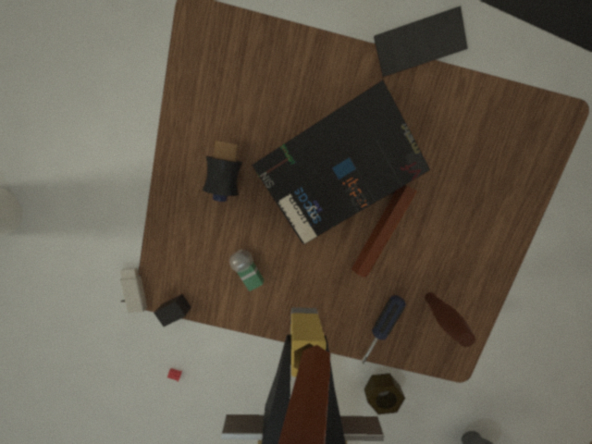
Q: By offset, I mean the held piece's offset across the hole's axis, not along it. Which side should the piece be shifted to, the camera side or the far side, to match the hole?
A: The far side, 5 mm.

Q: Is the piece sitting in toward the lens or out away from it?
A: in

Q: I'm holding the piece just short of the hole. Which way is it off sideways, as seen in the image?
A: Right.

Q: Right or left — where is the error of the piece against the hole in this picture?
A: Right

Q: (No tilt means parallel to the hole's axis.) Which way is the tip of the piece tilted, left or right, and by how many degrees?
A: Right, 9.8 degrees

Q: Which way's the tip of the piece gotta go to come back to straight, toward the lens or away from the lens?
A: Toward

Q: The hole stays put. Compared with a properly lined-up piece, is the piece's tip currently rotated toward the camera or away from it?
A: The tip is rotated 2.8° away from the camera.
